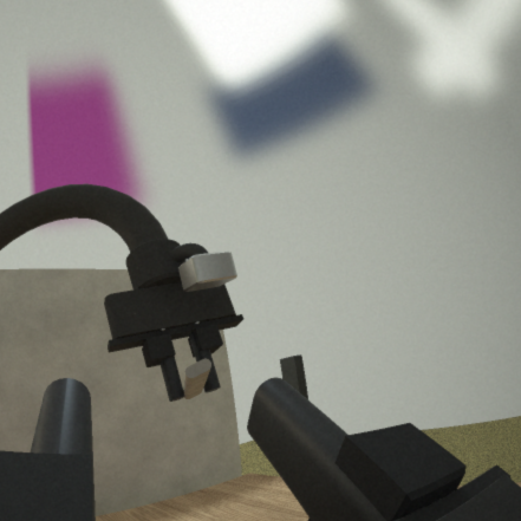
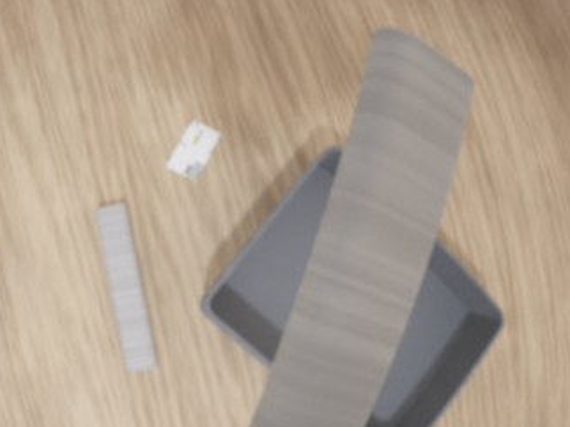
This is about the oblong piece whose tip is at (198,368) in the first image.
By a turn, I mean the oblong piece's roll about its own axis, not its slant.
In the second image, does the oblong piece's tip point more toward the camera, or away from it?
away

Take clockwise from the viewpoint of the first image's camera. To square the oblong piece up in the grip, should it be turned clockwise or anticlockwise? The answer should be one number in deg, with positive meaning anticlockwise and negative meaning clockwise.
-10

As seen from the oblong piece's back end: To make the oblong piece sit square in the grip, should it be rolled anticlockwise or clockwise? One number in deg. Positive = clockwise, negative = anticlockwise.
-10
